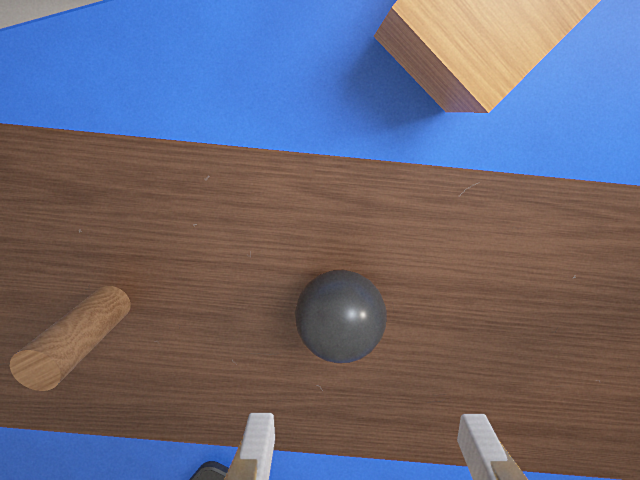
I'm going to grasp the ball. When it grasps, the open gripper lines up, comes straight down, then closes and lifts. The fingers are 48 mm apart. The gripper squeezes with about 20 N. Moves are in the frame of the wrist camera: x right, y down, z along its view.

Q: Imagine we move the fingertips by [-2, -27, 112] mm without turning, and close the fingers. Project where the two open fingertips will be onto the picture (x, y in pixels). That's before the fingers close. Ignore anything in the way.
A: [295, 277] and [379, 277]

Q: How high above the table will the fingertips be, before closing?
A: 33 mm

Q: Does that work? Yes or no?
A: No
